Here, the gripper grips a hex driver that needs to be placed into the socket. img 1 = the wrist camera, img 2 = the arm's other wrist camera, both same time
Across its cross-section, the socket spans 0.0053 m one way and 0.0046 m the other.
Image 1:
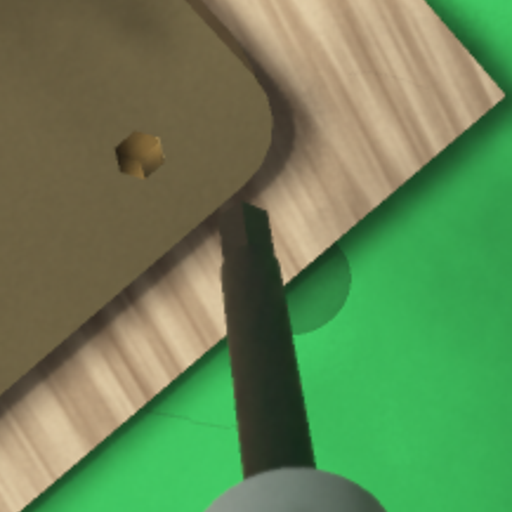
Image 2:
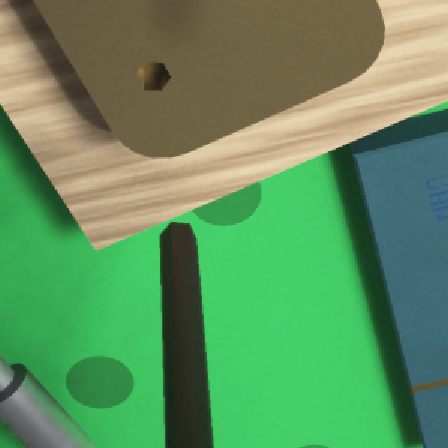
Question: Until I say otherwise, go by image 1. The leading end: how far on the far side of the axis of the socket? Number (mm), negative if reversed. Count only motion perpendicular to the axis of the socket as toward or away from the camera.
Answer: -3
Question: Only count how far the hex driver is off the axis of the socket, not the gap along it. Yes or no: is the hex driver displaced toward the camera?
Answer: Yes
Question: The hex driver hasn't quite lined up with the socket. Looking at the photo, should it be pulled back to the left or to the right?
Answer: It should be pulled back to the left.
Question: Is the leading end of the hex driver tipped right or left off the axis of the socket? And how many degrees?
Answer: Right, 5 degrees
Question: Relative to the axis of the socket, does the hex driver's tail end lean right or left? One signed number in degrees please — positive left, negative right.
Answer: 5
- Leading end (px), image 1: (243, 225)
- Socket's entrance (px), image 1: (139, 155)
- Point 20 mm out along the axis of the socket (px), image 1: (162, 227)
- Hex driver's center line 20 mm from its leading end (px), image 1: (258, 323)
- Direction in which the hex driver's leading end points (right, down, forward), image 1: [-0.10, -0.33, 0.94]
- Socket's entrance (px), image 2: (153, 76)
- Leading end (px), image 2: (178, 235)
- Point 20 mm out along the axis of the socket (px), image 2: (152, 142)
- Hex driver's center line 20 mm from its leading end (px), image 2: (182, 315)
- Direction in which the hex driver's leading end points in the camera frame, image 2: [-0.04, -0.50, 0.87]
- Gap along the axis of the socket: 33 mm
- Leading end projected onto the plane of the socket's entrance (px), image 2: (176, 116)
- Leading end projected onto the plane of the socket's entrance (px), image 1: (195, 106)
